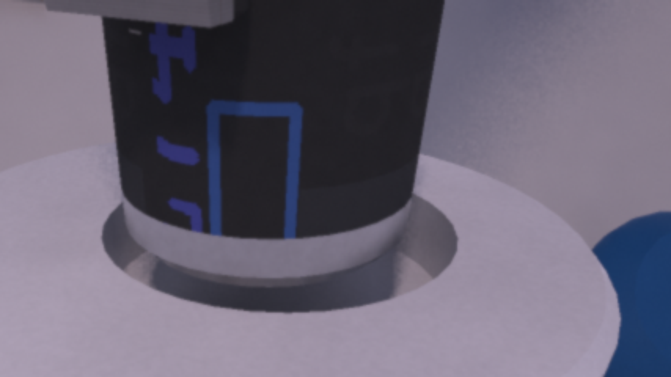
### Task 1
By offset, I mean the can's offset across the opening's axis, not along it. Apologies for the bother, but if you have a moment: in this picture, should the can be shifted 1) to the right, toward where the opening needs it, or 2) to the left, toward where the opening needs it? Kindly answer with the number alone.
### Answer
1
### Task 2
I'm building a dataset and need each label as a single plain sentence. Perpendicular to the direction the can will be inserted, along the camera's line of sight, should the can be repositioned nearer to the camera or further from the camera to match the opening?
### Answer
It should be repositioned further from the camera.
